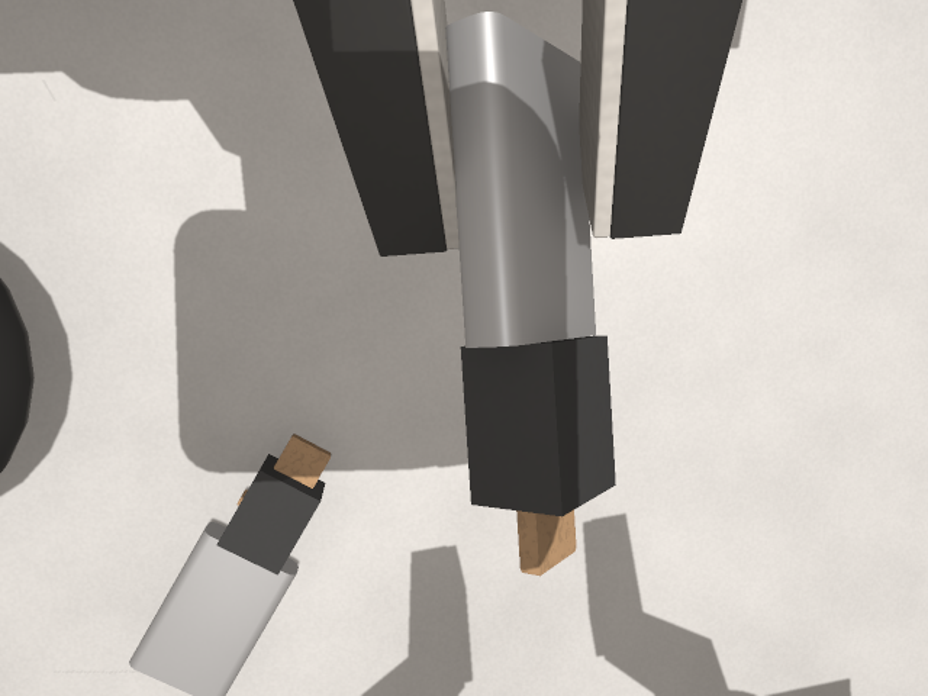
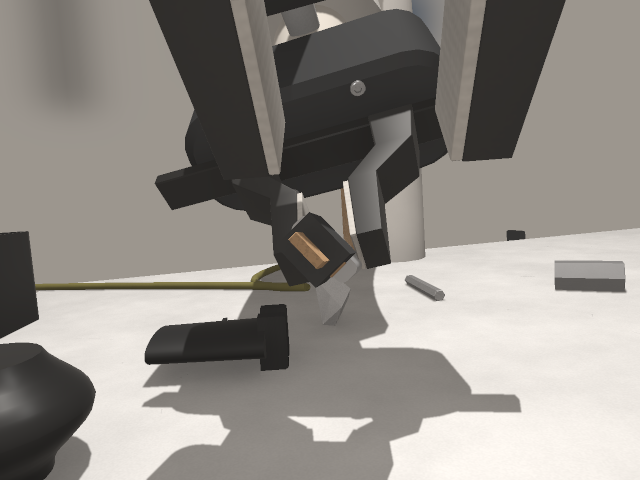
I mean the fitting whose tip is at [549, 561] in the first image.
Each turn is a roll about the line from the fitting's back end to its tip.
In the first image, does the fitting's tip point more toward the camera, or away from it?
Away

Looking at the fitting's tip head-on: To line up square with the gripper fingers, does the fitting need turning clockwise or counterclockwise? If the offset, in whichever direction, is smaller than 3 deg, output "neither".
Clockwise

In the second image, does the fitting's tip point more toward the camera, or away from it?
Toward
